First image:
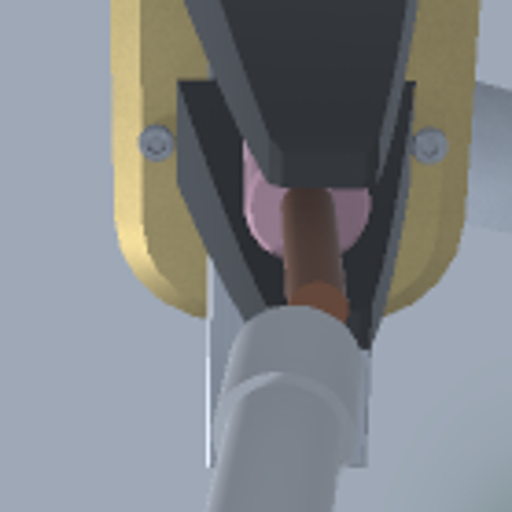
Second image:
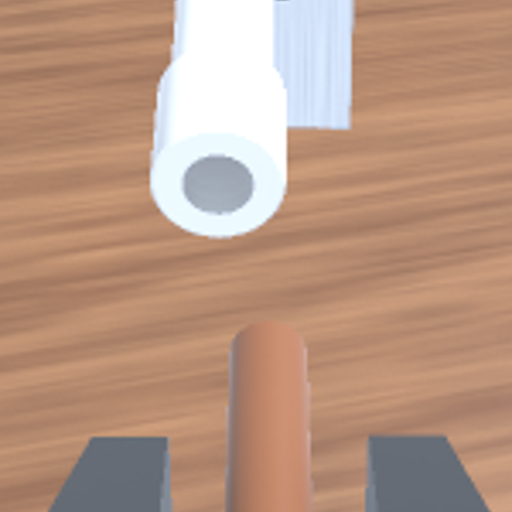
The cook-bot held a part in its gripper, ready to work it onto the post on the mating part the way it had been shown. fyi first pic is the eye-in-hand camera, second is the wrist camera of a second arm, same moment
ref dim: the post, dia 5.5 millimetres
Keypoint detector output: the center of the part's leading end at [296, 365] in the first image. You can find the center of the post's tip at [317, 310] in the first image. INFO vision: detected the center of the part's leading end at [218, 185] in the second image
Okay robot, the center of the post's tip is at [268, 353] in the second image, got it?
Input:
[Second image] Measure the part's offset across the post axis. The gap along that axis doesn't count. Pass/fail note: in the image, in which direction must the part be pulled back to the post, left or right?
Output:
Right

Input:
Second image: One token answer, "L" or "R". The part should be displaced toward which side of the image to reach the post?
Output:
R

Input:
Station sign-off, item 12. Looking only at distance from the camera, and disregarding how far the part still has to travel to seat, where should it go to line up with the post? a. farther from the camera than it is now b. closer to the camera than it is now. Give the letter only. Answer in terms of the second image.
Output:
a

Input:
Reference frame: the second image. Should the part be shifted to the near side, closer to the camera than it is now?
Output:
No

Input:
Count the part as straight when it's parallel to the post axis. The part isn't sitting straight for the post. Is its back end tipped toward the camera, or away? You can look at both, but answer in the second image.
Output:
Toward
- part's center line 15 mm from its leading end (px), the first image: [280, 451]
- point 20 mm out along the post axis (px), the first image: [327, 409]
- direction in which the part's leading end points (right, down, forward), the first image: [0.09, -0.48, 0.87]
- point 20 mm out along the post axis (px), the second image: [267, 213]
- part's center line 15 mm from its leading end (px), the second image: [221, 84]
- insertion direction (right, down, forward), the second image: [0.00, 0.53, -0.85]
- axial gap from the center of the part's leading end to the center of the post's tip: 19.9 mm
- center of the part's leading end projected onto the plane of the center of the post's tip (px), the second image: [212, 322]
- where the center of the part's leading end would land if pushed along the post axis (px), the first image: [289, 269]

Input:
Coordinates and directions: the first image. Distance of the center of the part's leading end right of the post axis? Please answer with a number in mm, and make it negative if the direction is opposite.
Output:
-2.2

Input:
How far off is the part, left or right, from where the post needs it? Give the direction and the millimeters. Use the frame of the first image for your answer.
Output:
2.2 mm left
